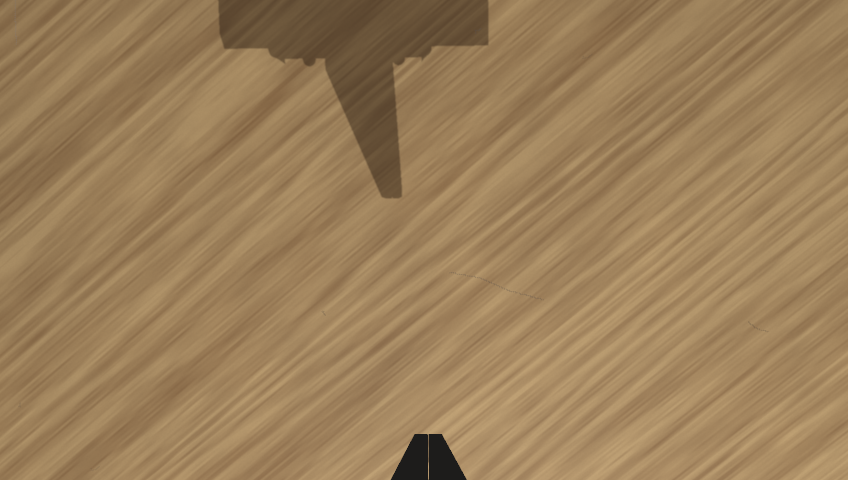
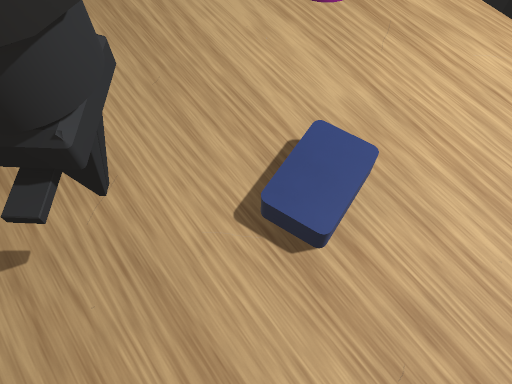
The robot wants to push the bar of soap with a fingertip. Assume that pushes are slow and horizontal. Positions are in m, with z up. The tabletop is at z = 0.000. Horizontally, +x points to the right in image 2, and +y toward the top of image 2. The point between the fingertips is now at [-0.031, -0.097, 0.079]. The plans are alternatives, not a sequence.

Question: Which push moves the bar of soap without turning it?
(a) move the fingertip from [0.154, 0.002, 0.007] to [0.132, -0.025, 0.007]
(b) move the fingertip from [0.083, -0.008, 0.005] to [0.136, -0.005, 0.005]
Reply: (a)

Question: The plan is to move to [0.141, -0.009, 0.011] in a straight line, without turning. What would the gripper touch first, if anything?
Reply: The bar of soap

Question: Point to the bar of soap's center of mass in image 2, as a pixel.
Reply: [319, 181]

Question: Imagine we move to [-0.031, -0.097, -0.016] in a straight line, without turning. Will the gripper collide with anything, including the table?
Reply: Yes.

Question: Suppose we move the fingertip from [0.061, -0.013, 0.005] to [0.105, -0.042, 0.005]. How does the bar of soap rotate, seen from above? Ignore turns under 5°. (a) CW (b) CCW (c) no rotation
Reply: a

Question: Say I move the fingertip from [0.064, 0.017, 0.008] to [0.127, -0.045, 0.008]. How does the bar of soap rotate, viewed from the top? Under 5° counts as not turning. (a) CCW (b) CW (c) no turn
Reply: b

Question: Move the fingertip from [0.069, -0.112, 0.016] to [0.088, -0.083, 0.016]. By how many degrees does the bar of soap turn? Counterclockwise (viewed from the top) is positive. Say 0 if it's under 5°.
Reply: 0

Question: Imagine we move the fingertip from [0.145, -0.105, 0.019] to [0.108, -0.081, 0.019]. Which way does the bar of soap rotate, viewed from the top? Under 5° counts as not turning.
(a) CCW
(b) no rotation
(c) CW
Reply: c

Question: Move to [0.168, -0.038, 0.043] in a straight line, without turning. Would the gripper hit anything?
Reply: No

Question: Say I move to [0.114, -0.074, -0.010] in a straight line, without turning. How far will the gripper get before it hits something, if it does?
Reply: About 0.111 m

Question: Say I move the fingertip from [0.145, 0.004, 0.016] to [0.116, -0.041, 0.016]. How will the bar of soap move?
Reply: It slides along with almost no turn.

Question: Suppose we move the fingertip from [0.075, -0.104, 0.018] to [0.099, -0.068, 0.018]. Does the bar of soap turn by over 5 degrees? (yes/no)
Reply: no

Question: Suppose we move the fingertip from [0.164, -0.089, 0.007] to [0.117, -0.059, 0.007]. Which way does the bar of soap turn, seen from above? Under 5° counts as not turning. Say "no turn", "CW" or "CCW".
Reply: no turn

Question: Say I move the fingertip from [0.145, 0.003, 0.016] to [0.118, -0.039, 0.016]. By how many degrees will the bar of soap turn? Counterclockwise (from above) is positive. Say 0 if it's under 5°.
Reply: 0

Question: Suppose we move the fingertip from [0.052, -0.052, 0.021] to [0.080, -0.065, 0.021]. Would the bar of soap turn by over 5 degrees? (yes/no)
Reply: yes

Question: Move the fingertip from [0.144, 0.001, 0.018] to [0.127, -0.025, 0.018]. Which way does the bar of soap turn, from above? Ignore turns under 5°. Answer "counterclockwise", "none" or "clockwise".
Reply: none
